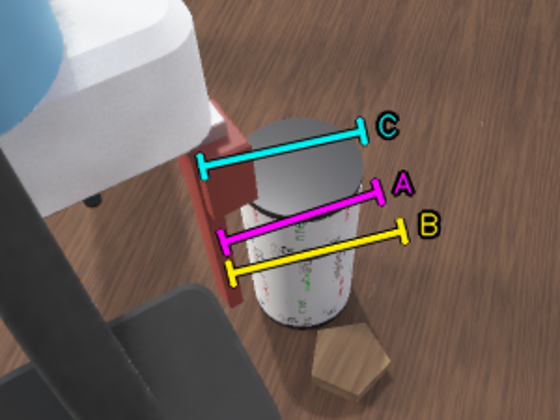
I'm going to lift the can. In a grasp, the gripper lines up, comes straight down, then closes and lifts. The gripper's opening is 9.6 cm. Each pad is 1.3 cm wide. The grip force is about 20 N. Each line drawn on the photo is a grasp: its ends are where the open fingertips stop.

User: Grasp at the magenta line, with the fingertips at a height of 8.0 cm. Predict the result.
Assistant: It's held firmly, and lifts cleanly.
